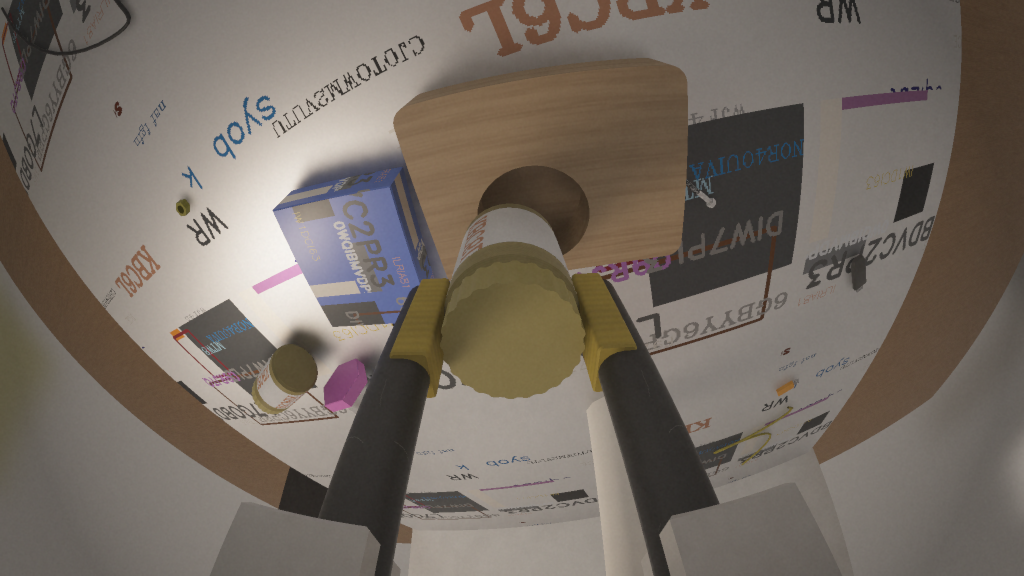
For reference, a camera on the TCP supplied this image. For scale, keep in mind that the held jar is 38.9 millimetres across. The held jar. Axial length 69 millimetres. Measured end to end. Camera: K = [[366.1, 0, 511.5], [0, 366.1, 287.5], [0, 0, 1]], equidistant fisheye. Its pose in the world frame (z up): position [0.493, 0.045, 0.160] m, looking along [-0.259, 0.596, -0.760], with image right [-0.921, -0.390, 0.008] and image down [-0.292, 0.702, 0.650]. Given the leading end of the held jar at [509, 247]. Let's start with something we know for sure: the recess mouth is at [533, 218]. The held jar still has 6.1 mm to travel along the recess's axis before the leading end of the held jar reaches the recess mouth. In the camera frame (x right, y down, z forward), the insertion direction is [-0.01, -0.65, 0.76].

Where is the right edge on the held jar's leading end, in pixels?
[550, 244]

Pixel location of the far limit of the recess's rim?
[535, 263]

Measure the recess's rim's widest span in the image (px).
112 px

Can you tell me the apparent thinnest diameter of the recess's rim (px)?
97 px

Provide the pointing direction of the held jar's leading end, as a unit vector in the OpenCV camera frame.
[-0.02, -0.46, 0.89]

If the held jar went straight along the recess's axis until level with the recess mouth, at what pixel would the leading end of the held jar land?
[509, 239]

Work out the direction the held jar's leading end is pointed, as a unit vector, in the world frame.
[-0.08, 0.21, -0.97]

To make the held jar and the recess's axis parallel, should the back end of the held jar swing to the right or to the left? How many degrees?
Left, 1°

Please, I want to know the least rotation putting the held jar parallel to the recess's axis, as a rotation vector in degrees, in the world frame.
[-12, -5, 0]

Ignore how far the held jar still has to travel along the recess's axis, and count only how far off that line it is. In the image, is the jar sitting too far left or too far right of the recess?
Left

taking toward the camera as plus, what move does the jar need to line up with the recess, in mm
+9.9 mm

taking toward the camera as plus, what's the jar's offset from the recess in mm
-9.9 mm

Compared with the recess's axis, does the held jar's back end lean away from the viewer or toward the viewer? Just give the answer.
Toward

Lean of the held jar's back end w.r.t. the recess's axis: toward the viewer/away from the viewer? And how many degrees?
Toward, 13°

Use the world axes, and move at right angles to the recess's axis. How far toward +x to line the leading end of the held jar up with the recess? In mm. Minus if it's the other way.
-5.2

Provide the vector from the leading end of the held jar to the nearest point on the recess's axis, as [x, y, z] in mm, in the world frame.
[-5.2, -13.7, 0.0]
